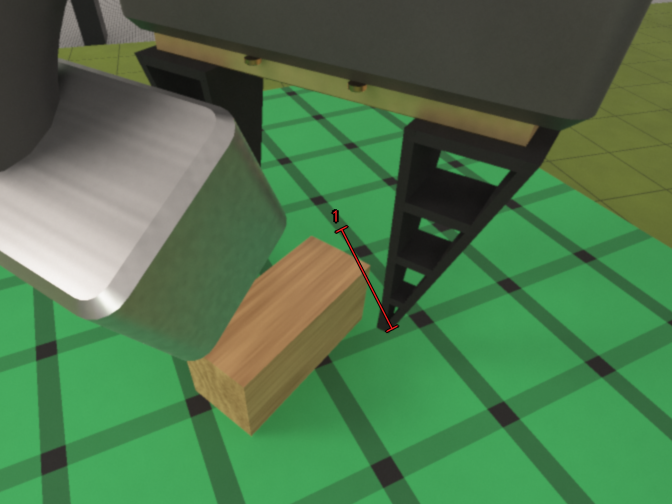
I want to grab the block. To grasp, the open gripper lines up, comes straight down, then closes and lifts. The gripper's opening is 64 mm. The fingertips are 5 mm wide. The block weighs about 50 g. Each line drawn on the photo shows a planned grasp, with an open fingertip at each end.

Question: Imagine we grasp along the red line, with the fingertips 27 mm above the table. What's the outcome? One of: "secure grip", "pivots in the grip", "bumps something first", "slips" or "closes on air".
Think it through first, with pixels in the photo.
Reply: Open fingertips: (341, 229) and (392, 328)
Way in: clear.
The fingers overlap it by 7 mm from their tips.
They meet a corner or a slope.
That's too steep for friction to hold.
Answer: slips
